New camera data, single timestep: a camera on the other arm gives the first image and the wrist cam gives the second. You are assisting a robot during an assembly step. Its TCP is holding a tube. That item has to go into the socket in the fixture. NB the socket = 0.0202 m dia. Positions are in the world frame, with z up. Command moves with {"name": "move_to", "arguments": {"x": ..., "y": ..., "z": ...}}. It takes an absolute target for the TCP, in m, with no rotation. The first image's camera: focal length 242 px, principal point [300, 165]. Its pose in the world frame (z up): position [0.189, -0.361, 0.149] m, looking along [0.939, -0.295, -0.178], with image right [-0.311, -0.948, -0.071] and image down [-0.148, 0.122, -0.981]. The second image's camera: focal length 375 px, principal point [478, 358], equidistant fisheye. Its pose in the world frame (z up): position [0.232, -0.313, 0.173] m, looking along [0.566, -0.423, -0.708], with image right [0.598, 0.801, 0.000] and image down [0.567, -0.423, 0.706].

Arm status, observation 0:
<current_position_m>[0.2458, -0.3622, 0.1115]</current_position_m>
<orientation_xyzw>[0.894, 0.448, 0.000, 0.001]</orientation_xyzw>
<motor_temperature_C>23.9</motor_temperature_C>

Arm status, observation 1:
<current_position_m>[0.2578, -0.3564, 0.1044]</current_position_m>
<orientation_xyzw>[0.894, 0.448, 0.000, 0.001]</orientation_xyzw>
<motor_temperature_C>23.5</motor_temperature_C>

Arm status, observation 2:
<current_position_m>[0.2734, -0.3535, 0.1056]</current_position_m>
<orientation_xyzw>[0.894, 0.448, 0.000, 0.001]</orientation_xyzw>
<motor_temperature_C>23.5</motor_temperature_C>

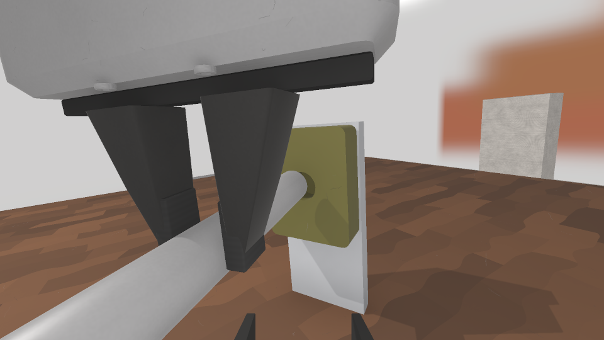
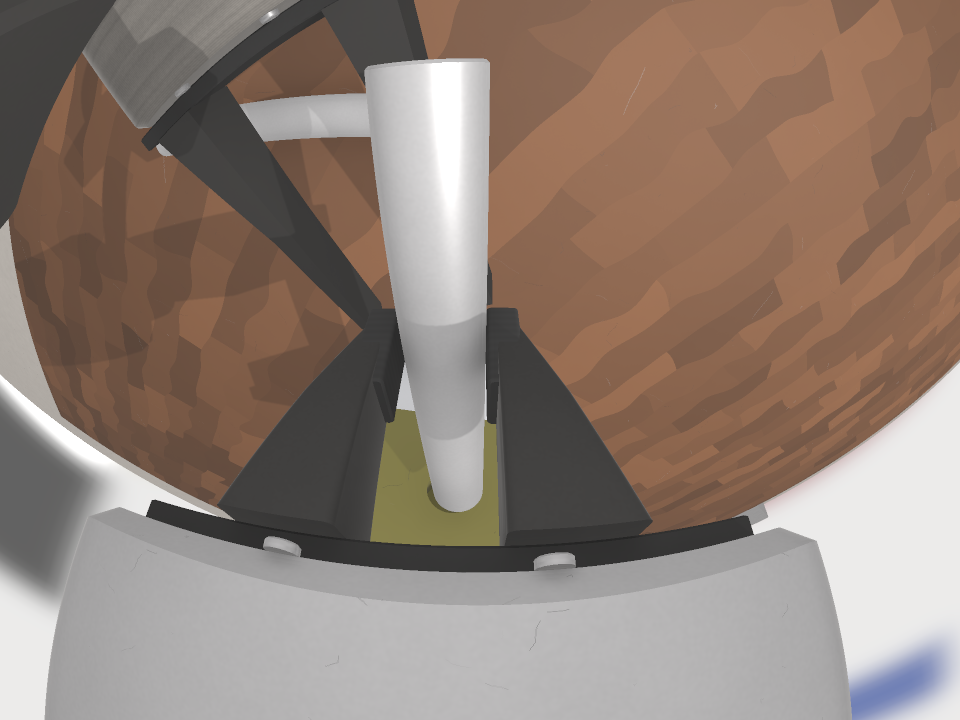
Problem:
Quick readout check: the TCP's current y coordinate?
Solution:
-0.3535 m
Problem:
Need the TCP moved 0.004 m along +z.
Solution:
{"name": "move_to", "arguments": {"x": 0.2734, "y": -0.3535, "z": 0.1096}}
